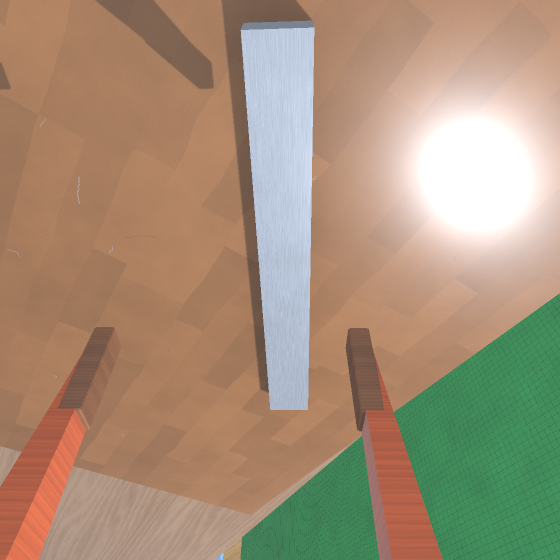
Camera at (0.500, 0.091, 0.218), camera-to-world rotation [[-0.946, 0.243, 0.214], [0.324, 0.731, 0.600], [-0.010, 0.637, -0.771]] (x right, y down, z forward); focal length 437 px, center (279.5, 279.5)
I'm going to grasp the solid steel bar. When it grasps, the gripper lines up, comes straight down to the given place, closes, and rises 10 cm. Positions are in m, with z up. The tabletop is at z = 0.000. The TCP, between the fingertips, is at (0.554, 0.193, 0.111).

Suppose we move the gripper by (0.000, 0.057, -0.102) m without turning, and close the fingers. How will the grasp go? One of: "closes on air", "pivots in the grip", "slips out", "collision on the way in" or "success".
success
